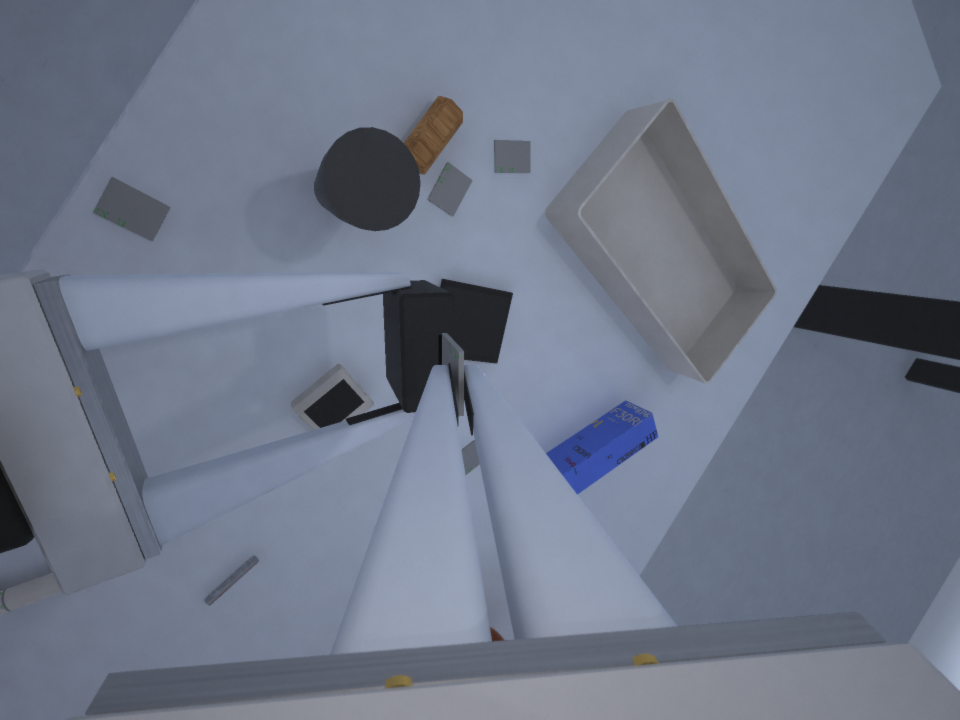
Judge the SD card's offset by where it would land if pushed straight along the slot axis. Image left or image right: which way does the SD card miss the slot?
Image left
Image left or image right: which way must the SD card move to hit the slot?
Image right
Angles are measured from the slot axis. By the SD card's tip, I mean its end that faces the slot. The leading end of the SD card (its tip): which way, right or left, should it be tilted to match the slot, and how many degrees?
Left, 4°
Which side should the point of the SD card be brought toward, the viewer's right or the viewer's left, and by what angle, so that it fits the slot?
The viewer's left, 4°
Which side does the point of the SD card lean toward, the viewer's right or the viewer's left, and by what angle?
The viewer's right, 4°
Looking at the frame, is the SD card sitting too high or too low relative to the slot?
Too high
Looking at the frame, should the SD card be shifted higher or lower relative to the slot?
Lower
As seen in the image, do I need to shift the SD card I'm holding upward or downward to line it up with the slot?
downward
